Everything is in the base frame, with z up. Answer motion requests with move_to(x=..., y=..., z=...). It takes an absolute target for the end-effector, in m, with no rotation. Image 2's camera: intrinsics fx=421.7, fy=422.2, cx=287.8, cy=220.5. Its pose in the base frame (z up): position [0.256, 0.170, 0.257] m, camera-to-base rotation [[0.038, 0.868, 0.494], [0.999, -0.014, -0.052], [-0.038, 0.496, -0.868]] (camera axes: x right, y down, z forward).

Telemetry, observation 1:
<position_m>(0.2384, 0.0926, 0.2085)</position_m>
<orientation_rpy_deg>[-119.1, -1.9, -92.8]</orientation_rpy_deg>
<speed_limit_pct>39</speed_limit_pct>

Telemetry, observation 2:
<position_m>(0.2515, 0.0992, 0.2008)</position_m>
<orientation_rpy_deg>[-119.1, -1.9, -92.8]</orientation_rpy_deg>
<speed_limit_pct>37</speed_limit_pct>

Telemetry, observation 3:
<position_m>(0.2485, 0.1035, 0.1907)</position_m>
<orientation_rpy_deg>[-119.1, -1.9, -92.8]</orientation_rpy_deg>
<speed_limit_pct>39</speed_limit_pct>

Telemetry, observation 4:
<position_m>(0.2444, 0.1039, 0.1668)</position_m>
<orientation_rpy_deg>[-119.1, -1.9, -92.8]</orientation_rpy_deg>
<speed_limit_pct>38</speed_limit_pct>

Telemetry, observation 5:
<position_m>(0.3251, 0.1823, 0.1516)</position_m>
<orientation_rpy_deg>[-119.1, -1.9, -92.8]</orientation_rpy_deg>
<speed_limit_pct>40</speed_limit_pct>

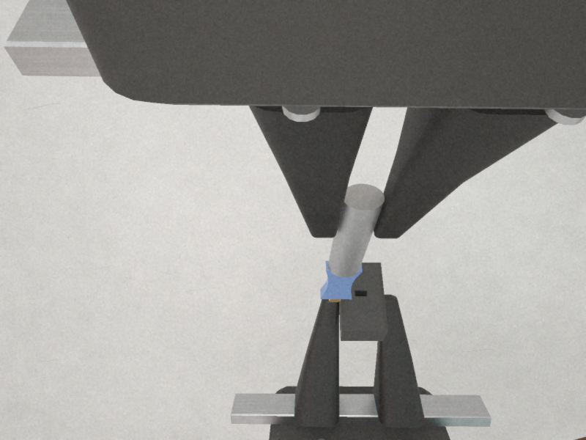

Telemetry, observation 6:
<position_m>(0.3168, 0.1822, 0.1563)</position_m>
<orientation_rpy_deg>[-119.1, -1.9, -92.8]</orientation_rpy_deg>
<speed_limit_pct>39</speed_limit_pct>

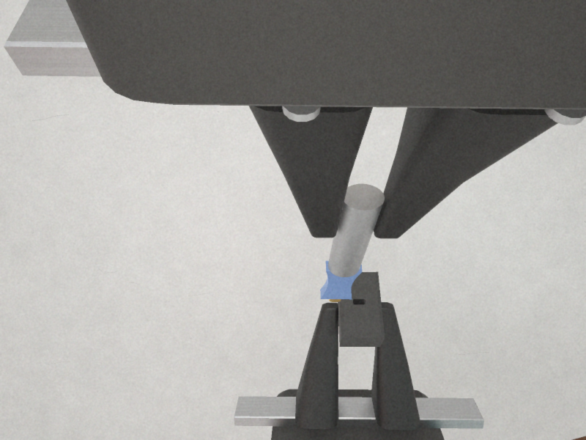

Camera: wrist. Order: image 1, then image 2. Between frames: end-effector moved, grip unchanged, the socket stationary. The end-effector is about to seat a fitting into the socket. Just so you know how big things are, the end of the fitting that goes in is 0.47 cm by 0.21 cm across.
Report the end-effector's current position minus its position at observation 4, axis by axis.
(0.0724, 0.0783, -0.0105)
